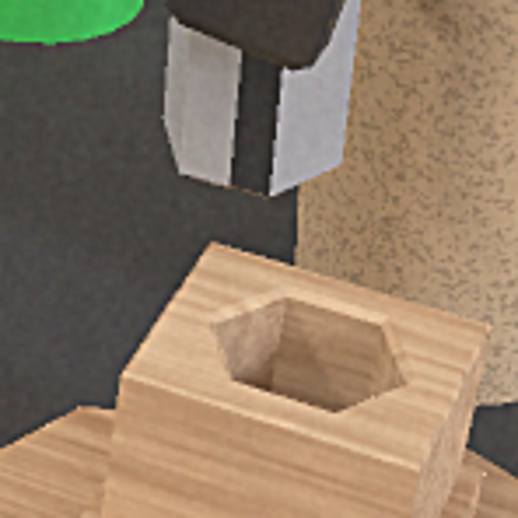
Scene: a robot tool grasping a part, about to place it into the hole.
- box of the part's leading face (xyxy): [174, 103, 328, 195]
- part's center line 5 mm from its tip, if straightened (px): (257, 104)
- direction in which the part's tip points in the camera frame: [0.05, 0.82, 0.57]
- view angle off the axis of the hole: 55°

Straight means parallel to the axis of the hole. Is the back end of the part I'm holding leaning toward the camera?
Yes.

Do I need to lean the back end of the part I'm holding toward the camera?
No.
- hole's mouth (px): (309, 347)

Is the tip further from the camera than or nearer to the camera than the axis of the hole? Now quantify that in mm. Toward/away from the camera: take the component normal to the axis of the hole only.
18.9 mm further
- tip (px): (250, 148)
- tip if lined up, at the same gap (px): (323, 270)
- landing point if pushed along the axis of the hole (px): (238, 222)
